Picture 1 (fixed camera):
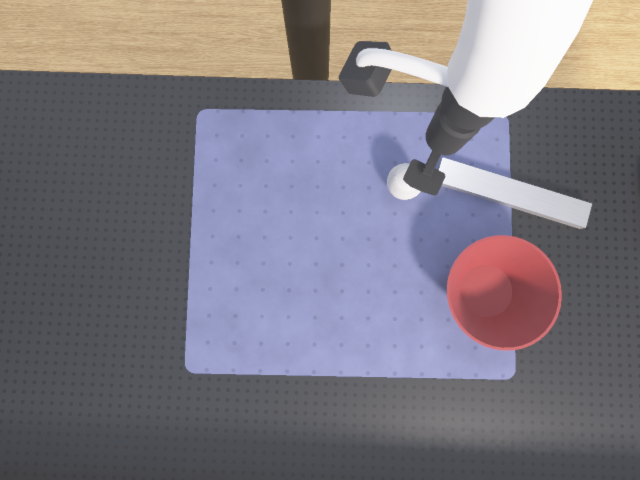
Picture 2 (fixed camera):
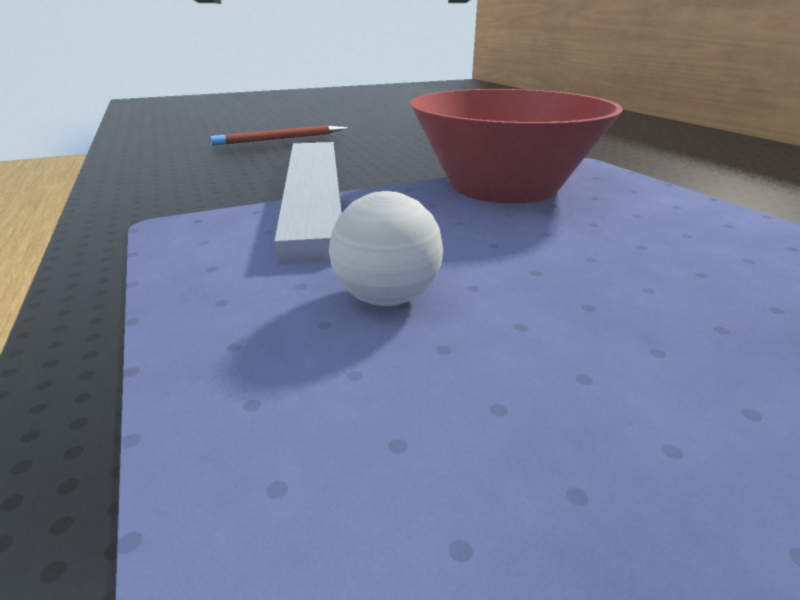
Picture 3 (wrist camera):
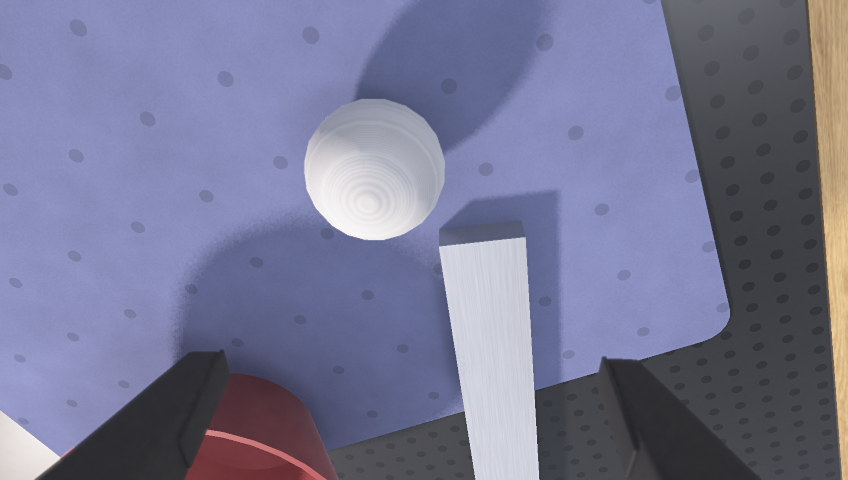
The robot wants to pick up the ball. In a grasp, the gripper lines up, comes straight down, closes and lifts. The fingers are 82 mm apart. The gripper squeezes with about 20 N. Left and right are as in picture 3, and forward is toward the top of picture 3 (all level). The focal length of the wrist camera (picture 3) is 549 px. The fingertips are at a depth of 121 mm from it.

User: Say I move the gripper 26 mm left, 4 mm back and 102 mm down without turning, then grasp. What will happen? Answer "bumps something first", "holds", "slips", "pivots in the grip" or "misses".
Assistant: holds

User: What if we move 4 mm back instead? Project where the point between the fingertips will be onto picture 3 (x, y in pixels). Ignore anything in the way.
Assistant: [412, 379]

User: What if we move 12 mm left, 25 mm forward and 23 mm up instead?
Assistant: [331, 355]
